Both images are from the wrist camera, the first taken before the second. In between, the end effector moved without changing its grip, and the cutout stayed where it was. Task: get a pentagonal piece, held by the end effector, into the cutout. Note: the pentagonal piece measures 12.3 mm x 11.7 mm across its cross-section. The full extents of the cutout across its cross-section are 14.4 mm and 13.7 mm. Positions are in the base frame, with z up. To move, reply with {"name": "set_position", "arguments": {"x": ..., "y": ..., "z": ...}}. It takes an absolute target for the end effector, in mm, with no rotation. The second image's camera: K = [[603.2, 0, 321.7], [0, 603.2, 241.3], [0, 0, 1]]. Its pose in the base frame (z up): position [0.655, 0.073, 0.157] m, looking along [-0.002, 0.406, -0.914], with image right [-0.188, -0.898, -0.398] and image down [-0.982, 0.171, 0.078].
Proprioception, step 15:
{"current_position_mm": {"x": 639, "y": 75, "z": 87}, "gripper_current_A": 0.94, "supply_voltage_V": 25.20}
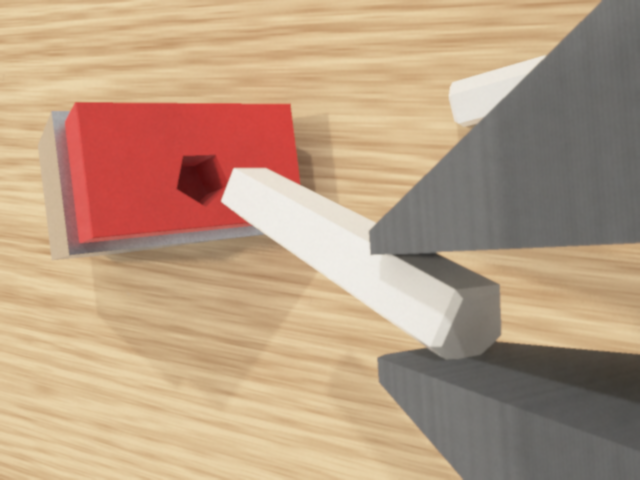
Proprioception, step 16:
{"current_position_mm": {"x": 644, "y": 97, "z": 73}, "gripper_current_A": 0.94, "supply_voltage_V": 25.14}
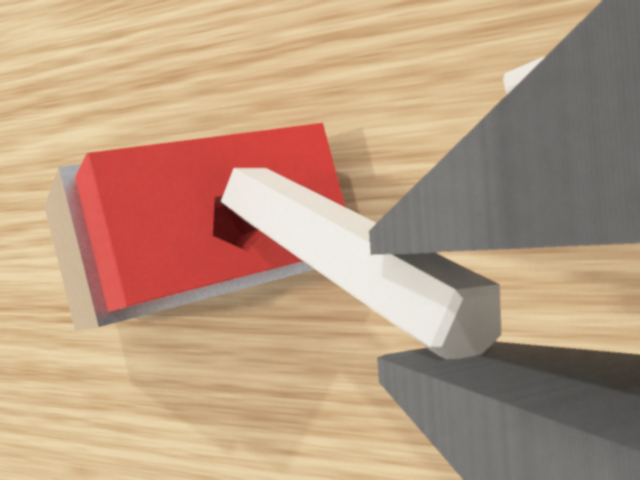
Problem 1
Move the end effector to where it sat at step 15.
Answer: {"name": "set_position", "arguments": {"x": 639, "y": 75, "z": 87}}

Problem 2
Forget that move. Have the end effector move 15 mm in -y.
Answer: {"name": "set_position", "arguments": {"x": 644, "y": 82, "z": 73}}
